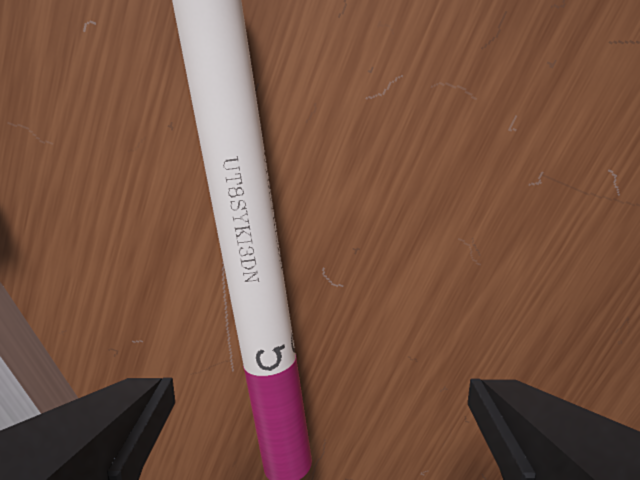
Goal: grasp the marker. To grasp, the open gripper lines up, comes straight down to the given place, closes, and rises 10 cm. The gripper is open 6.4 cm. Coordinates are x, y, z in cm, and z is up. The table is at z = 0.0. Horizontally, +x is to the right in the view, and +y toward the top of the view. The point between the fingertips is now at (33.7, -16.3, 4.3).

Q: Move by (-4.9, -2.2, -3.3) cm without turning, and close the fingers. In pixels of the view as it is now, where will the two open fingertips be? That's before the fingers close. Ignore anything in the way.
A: (60, 381) and (266, 382)

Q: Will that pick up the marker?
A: No

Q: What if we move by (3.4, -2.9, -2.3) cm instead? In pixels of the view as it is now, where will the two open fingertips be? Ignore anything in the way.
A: (328, 423) and (549, 424)

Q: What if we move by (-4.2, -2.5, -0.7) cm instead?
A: (27, 458) and (281, 459)

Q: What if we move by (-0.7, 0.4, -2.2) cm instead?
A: (173, 324) and (414, 325)

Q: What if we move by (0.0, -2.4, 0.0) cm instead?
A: (185, 475) and (458, 476)

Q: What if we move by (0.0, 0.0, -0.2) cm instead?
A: (177, 384) and (465, 385)
